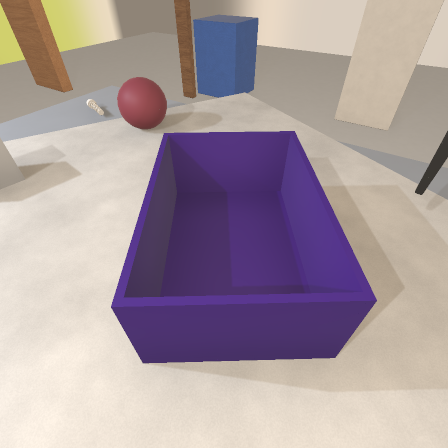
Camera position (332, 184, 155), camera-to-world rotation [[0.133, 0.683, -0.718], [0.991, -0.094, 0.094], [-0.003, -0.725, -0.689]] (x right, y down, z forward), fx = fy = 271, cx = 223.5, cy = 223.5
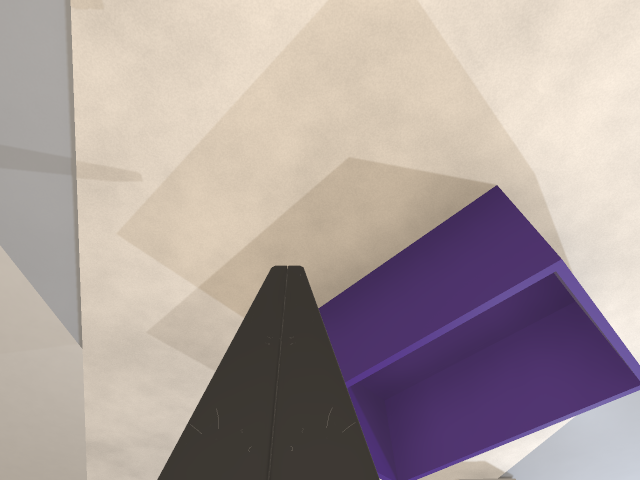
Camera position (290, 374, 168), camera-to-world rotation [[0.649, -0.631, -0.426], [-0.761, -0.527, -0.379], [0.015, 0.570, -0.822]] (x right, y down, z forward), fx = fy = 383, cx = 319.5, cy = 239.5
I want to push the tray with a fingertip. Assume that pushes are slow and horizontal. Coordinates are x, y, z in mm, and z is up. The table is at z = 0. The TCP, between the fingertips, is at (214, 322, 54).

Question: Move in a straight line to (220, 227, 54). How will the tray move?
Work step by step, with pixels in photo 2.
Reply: The push goes from (287, 269) to (459, 362).
In photo 2, it goes mostly right.
The center of mass is at (437, 344). Projected to the push's height, it's at (454, 395).
The push's line passes above the center of mass.
Pushing right, above the center of mass, turns it clockwise.
Answer: It slides, and turns clockwise by about 15° (seen from above).
